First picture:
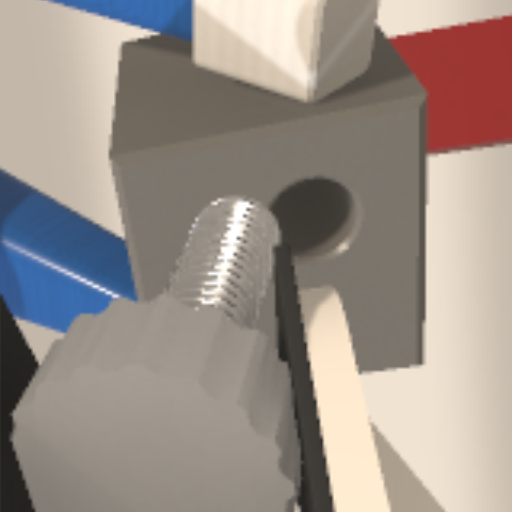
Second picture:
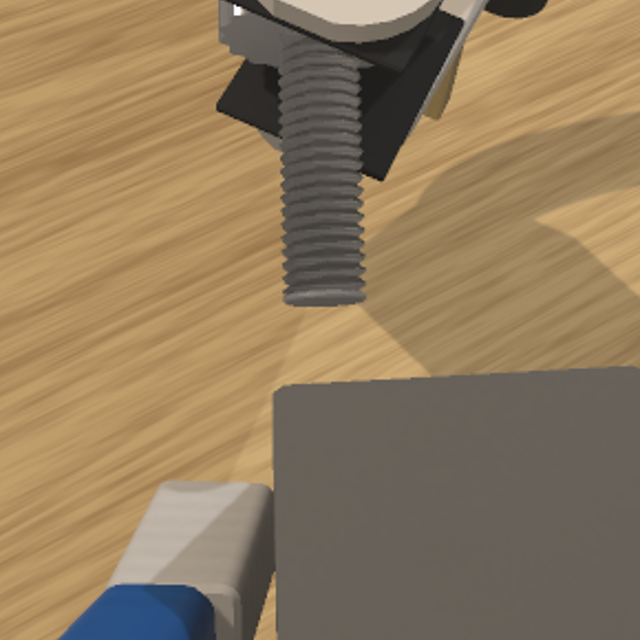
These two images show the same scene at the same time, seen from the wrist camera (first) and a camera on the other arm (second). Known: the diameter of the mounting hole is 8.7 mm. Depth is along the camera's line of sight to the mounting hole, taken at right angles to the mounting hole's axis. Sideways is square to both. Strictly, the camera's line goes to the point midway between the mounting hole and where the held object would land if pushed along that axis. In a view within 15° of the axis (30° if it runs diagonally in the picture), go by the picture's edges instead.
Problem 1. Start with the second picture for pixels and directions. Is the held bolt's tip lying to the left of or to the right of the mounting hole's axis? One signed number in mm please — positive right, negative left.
-4.8

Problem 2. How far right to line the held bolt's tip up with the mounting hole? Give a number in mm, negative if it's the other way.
4.8
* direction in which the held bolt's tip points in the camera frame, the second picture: [0.06, 0.97, -0.22]
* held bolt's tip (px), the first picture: [237, 234]
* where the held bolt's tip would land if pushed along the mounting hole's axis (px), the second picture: [330, 418]
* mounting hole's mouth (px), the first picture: [312, 221]
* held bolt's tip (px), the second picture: [324, 302]
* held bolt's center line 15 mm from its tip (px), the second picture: [321, 146]
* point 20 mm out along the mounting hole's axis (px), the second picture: [370, 247]
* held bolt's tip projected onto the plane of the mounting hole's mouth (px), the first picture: [229, 185]

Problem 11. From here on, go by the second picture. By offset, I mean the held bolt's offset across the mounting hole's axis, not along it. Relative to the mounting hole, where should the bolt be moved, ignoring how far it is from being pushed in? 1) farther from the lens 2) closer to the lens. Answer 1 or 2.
1

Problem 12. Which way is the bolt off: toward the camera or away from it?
Toward the camera, 8.2 mm.
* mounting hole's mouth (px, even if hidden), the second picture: [383, 437]

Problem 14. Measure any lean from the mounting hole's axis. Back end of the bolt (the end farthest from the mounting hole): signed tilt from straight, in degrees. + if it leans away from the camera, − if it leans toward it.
-14°
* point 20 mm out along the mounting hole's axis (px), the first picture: [344, 323]
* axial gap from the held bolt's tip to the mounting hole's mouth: 11.0 mm
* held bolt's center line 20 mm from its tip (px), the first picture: [188, 362]

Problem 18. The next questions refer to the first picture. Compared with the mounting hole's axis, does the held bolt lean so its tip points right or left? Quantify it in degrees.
14° right

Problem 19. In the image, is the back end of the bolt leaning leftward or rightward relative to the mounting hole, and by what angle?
Leftward, 14°
